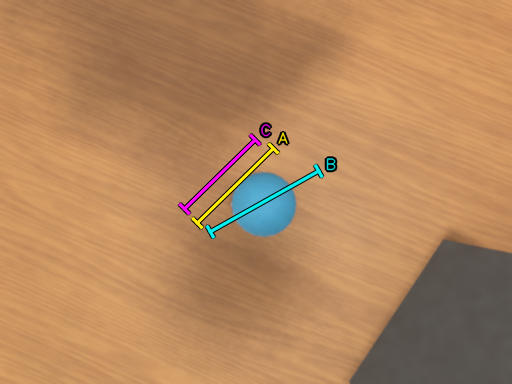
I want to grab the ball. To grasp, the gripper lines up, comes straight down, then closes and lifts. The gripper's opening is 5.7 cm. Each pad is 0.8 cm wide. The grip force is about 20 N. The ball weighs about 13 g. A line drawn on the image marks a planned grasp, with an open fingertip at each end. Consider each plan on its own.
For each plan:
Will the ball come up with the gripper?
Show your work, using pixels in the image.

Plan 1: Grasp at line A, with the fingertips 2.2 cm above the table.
Open fingertips: (197, 223) and (273, 148)
Way in: clear.
The fingers overlap it by 0.6 cm from their tips.
They only catch its edge, so the first finger pushes it aside.
Answer: No.

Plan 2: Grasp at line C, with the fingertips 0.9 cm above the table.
Open fingertips: (184, 208) and (255, 139)
Way in: clear.
Between the pads: nothing. They close 0.9 cm to the side of it.
Answer: No.
